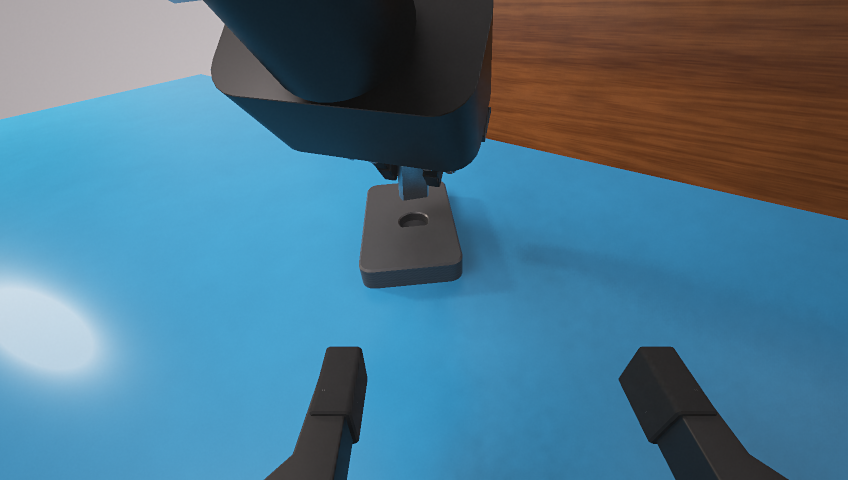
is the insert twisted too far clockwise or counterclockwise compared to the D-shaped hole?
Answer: counterclockwise
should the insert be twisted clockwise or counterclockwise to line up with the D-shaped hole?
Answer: clockwise
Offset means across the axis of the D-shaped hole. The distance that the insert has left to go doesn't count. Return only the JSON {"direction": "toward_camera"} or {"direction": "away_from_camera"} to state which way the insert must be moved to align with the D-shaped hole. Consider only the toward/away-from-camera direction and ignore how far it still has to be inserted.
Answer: {"direction": "toward_camera"}
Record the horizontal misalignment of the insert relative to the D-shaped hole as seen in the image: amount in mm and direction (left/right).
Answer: 2.2 mm right
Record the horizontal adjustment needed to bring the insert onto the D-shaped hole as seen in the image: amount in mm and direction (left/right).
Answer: 2.2 mm left
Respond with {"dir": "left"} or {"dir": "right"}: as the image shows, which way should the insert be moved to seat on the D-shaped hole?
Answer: {"dir": "left"}
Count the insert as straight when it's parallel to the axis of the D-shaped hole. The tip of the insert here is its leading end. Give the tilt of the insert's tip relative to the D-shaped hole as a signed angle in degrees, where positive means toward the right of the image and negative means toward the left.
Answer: -3°
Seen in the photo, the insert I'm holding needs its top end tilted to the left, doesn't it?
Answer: Yes
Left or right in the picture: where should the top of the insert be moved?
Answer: Left
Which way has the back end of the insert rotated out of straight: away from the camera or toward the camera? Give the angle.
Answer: Toward the camera, 9°
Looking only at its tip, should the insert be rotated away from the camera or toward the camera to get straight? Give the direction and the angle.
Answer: Toward the camera, 9°
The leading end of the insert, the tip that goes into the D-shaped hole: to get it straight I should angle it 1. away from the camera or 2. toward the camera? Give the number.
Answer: 2
